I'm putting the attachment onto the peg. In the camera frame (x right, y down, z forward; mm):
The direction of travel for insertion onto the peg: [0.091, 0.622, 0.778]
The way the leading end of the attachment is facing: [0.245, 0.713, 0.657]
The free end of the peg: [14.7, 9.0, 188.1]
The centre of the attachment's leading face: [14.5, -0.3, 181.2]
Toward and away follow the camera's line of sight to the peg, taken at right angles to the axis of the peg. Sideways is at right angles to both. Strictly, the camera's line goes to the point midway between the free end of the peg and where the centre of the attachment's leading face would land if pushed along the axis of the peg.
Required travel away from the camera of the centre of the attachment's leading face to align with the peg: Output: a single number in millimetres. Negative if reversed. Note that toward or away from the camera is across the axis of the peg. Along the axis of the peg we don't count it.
-3
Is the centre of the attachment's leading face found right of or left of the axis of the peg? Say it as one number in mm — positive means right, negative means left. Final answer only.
1
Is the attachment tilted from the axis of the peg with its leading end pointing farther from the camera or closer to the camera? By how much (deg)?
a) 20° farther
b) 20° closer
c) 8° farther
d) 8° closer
d
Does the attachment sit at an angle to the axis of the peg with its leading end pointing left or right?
right
